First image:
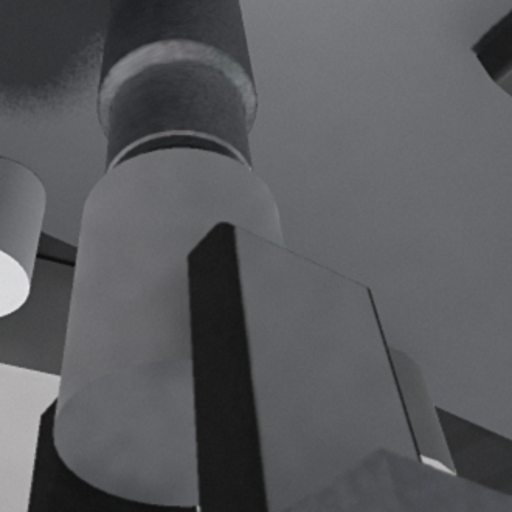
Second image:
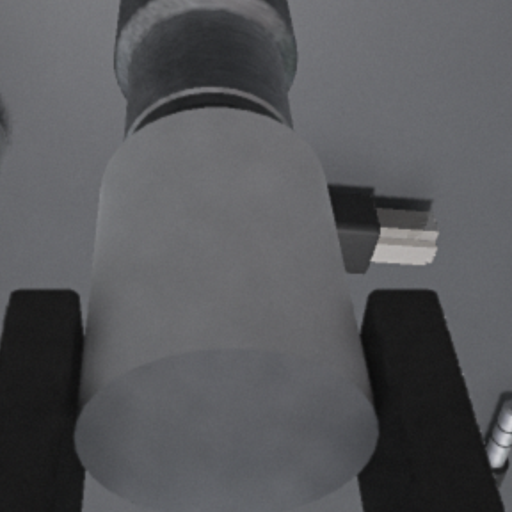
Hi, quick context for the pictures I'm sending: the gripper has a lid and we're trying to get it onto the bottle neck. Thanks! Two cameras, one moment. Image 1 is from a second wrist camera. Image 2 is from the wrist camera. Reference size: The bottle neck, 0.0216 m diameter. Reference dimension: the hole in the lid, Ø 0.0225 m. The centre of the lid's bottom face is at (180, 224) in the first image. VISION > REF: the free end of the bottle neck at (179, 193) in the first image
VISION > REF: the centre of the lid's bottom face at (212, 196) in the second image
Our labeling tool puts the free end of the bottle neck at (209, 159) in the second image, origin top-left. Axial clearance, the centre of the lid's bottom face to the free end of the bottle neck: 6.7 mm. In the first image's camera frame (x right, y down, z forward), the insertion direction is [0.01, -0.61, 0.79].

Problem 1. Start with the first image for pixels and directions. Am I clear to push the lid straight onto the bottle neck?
Yes. It's lined up and straight, so slide it straight on.
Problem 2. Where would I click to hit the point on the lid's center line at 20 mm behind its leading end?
(182, 345)
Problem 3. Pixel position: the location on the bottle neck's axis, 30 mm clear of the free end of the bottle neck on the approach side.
(183, 372)
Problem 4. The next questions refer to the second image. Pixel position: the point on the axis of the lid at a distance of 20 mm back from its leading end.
(220, 334)
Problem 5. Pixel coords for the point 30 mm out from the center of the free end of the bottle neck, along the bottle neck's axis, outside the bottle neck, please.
(218, 364)
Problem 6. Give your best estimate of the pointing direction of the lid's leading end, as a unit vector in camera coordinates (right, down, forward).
[0.00, -0.61, 0.79]
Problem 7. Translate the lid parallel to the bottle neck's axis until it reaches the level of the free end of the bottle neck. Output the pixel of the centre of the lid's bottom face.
(211, 159)
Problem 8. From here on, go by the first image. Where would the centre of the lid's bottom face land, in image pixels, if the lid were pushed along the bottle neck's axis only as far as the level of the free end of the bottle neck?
(179, 192)
